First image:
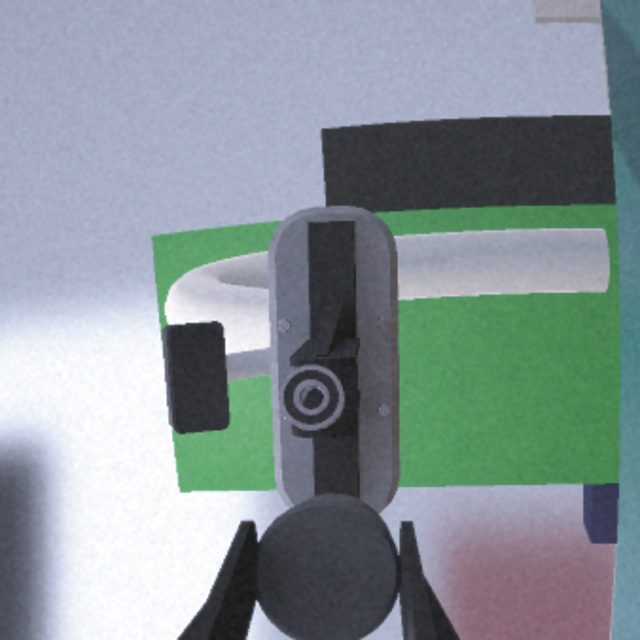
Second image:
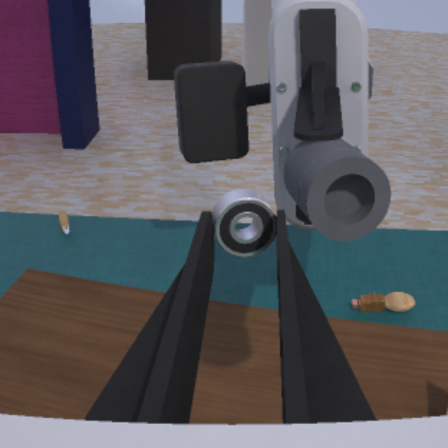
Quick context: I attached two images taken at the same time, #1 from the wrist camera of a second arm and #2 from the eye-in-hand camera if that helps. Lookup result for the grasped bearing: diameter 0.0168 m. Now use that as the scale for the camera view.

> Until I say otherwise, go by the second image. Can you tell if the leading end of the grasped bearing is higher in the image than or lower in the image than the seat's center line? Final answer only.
higher
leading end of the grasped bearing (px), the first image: (311, 397)
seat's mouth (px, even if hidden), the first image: (332, 555)
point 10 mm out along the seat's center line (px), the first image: (334, 550)
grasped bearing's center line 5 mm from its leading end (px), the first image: (312, 398)
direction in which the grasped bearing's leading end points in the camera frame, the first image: [-0.01, 0.06, -1.00]
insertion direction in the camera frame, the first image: [-0.01, 0.06, -1.00]
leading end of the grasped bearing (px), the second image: (241, 218)
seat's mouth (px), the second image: (349, 199)
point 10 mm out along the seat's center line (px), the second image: (360, 210)
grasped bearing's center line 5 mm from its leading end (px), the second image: (244, 224)
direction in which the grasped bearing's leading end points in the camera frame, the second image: [-0.19, -0.33, 0.93]
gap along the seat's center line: 21.2 mm
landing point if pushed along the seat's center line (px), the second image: (230, 193)
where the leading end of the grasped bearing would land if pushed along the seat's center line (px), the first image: (305, 389)
